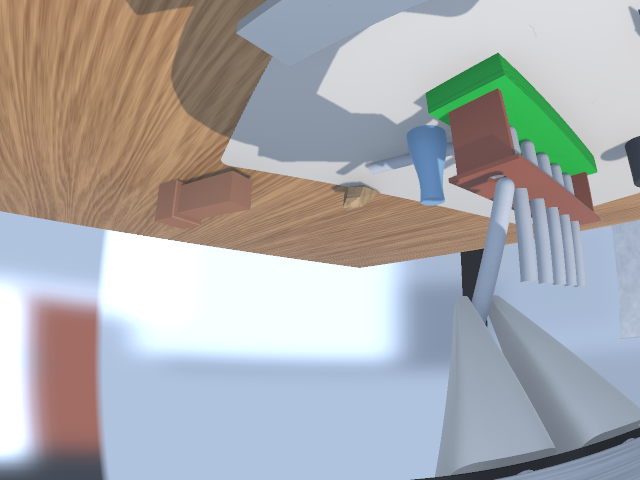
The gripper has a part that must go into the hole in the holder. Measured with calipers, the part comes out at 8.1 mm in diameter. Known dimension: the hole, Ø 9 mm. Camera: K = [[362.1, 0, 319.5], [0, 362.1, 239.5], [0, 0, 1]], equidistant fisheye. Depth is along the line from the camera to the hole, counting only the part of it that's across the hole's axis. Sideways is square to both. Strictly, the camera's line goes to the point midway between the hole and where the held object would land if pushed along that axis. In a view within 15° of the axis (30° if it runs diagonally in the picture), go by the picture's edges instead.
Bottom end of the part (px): (506, 177)
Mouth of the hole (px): (497, 179)
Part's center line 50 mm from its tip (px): (482, 298)
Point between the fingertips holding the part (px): (475, 300)
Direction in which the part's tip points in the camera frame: [0.21, -0.98, -0.03]
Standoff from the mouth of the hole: 3.3 mm
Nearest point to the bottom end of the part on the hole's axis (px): (498, 186)
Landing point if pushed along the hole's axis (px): (505, 170)
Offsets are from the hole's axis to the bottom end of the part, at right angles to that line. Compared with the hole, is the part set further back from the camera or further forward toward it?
Further forward
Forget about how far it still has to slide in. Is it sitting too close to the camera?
Yes
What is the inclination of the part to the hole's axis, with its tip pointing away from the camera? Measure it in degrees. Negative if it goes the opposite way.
-7
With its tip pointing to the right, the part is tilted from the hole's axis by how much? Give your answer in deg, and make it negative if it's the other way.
17
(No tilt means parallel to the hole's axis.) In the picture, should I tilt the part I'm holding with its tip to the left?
Yes
